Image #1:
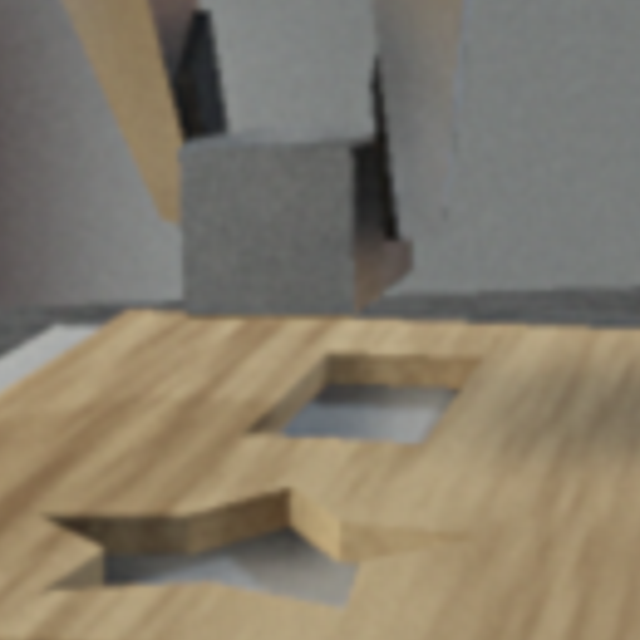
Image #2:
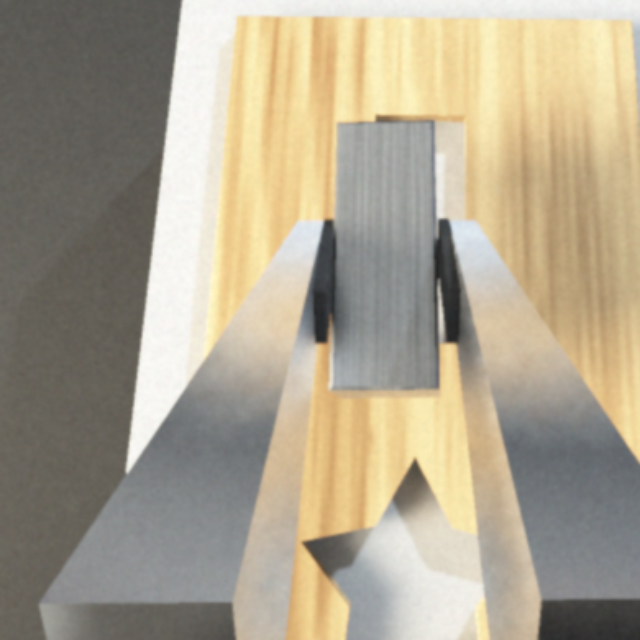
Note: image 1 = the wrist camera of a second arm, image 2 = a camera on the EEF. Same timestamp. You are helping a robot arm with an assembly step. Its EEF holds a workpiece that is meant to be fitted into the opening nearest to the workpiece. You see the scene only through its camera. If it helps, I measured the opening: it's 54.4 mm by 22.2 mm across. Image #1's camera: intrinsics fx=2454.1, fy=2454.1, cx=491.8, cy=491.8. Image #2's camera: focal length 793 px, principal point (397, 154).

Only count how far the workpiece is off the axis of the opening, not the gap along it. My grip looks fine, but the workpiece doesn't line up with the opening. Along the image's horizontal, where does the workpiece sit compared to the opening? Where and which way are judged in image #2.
To the left of it.
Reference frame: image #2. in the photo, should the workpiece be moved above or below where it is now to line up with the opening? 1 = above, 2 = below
1
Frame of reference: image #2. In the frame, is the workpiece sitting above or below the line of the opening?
Below
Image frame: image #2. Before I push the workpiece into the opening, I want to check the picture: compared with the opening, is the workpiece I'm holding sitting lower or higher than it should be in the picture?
lower
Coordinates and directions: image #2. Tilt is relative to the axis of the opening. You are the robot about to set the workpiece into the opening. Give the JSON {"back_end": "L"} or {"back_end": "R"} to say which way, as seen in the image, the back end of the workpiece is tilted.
{"back_end": "L"}
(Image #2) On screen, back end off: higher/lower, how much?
Higher, 3°
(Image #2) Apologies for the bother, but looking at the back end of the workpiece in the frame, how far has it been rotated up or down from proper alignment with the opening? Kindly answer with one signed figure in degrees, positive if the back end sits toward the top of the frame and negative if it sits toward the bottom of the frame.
+3°
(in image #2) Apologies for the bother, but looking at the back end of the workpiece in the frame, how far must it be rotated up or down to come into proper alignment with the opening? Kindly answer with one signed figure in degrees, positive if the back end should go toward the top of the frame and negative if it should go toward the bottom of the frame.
-3°
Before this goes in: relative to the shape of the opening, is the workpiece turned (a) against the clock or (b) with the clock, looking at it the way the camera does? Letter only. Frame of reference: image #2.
a
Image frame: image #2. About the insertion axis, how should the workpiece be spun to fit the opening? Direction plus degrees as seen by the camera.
CW 2°
